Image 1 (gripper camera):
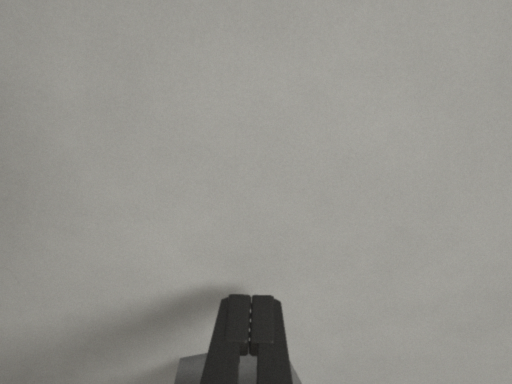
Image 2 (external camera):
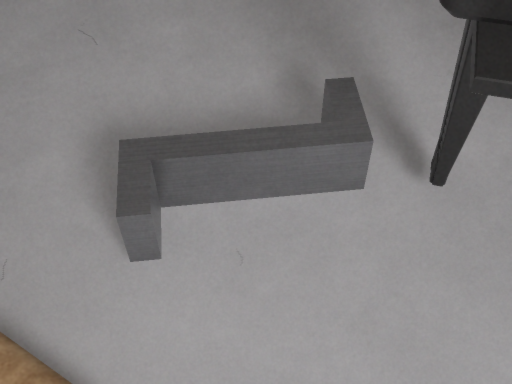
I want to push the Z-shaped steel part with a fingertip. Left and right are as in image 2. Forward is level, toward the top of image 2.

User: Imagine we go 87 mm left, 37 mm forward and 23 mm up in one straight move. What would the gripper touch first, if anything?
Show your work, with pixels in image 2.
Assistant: Path of the gripper's tip: (437, 173) to (258, 86)
Height above the table: 9 mm to 32 mm
After 34 mm, a finger hits the Z-shaped steel part at (369, 131).
Answer: The Z-shaped steel part
